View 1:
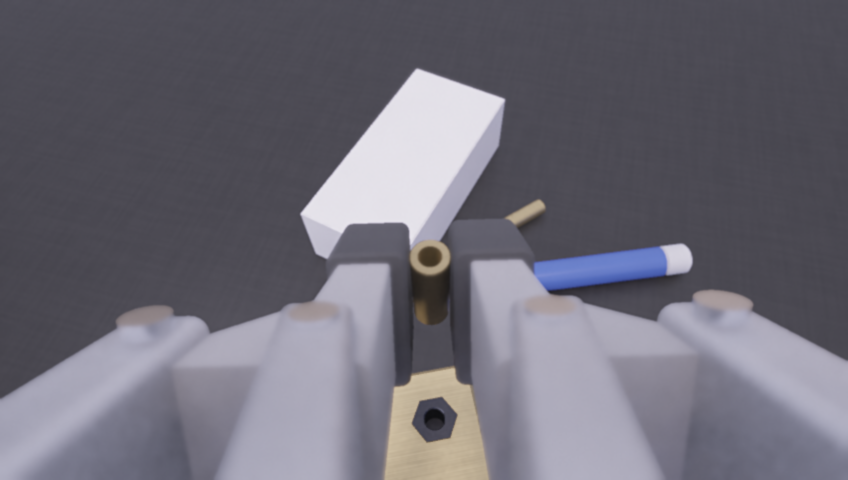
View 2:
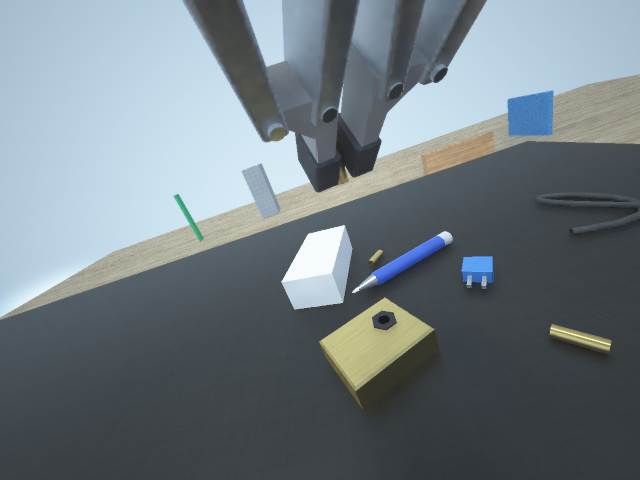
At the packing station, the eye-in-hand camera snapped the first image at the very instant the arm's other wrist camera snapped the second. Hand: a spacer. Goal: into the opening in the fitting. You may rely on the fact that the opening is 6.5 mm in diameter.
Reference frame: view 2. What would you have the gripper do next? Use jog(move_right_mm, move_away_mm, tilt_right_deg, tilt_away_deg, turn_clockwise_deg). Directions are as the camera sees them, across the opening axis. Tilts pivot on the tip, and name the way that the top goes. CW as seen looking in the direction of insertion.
jog(0.0, 0.0, 0, 0, 0)
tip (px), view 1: (431, 309)
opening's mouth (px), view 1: (434, 418)
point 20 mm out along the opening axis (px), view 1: (434, 401)
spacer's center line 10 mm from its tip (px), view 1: (430, 283)
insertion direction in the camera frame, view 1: [0.03, 0.52, 0.85]
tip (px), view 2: (342, 182)
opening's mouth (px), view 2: (383, 319)
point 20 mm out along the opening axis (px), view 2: (375, 291)
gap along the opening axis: 81.0 mm
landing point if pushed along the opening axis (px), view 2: (383, 319)
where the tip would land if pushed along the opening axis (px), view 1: (434, 418)
